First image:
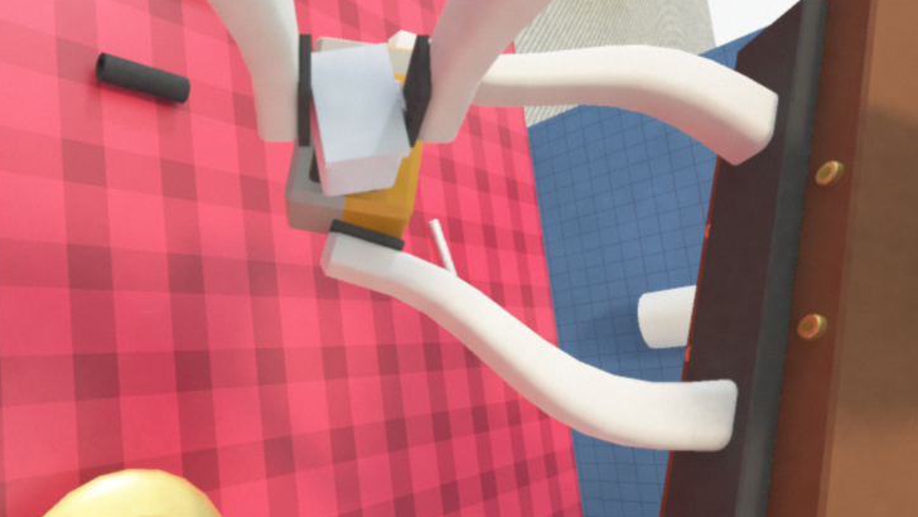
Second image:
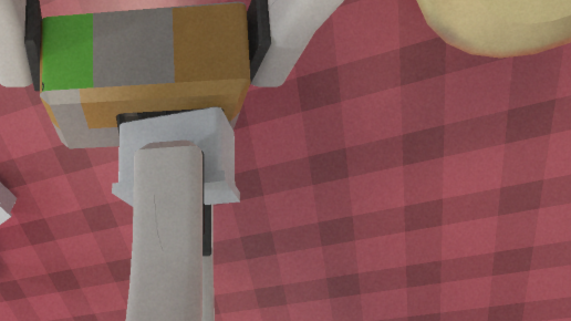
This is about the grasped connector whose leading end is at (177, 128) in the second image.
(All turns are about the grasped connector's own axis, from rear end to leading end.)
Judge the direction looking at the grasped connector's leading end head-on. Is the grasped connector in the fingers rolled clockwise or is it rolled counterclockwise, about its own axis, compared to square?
clockwise
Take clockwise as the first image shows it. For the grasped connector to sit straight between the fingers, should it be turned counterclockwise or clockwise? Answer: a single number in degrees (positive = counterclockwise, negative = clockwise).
-10
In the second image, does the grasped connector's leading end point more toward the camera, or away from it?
away
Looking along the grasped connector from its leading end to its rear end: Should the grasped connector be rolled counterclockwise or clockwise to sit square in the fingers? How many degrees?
10° counterclockwise
